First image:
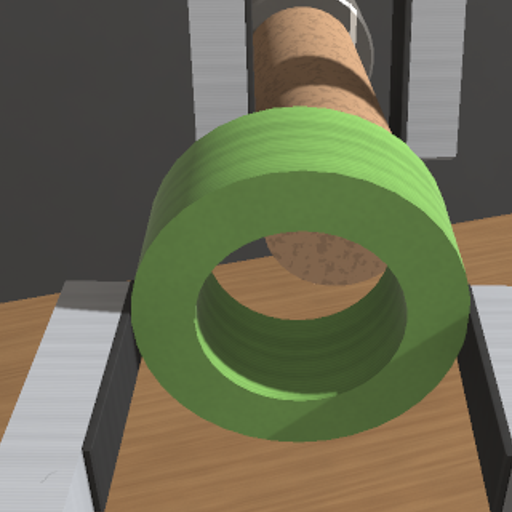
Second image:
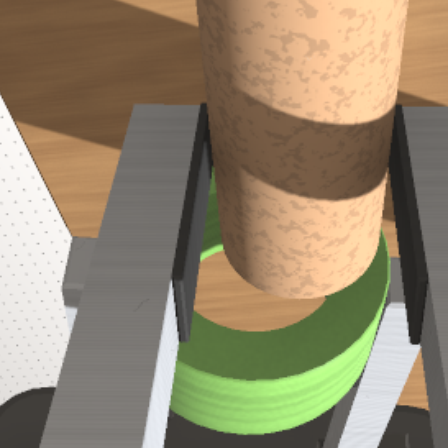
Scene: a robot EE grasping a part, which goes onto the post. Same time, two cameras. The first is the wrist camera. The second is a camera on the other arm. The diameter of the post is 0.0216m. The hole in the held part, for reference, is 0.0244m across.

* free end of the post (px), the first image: (341, 220)
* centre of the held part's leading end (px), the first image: (298, 245)
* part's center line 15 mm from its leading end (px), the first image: (300, 314)
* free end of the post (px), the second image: (300, 230)
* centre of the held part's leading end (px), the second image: (254, 253)
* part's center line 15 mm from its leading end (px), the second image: (250, 307)
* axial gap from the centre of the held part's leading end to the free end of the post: 5.9 mm
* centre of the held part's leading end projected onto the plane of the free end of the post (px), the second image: (253, 229)
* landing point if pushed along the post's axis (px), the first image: (294, 222)
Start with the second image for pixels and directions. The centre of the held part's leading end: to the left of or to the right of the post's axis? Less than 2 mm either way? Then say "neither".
left
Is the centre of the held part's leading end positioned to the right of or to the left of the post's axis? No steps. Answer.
left
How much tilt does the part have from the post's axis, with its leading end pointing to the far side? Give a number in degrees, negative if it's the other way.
-1
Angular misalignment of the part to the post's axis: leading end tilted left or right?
right
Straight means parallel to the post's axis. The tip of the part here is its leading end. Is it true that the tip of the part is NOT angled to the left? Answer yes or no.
yes
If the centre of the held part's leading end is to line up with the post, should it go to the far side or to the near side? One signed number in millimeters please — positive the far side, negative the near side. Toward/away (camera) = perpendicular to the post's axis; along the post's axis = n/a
-0.3
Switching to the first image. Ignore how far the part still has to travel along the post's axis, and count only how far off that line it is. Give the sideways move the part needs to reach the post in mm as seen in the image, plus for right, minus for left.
+6.3 mm
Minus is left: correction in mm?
6.3 mm
